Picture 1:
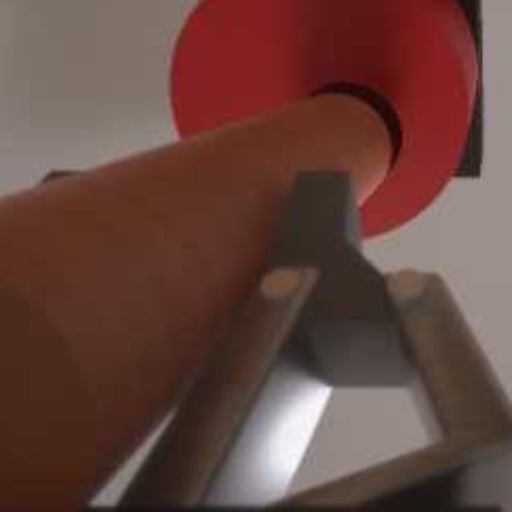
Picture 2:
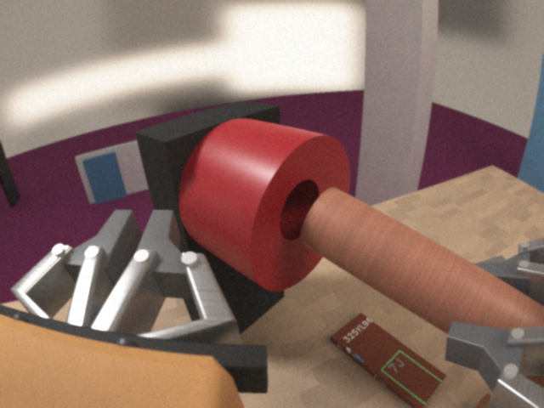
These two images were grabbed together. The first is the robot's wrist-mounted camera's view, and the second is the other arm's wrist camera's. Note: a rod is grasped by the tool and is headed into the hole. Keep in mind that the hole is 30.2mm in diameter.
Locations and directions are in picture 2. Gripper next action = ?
Tilt the rod's tail end 7° toward the top of the picture and 6° nearer to the camera, pivoting on its tip. Move the rod 0.0009 m toward the bottom of the picture. Then guide it straight in.
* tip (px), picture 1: (336, 148)
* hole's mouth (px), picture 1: (348, 135)
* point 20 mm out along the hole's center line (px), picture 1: (330, 159)
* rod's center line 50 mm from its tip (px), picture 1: (268, 192)
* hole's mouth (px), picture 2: (301, 210)
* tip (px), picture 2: (320, 216)
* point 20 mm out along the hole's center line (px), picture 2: (337, 226)
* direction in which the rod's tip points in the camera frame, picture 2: [-0.74, -0.45, 0.50]
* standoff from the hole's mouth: 0.0104 m
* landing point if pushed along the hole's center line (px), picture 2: (302, 209)
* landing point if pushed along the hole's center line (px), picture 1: (345, 136)
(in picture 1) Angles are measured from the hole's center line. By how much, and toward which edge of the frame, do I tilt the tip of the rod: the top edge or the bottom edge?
9° toward the top edge
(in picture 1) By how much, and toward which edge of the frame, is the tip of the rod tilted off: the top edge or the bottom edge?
9° toward the bottom edge
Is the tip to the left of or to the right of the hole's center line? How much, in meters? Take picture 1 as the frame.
left, 0.0008 m
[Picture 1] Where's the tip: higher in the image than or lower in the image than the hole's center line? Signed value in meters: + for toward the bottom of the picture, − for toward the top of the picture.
+0.0004
